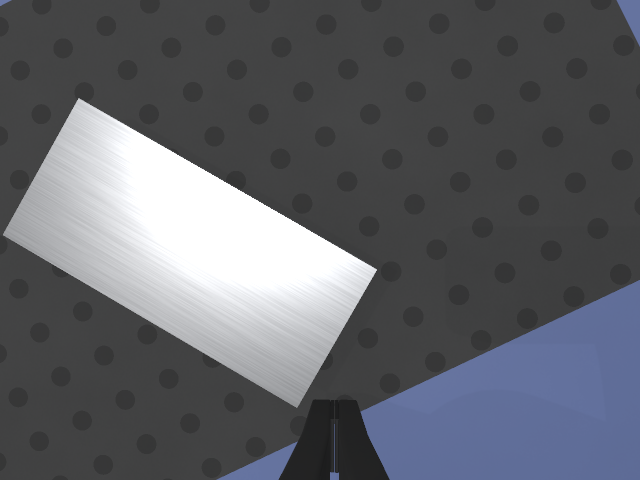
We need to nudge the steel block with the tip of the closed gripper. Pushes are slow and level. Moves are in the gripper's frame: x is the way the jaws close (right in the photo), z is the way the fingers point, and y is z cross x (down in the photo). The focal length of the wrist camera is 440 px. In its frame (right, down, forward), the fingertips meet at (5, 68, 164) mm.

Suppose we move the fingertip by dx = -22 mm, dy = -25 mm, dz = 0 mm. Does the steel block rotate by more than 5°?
No
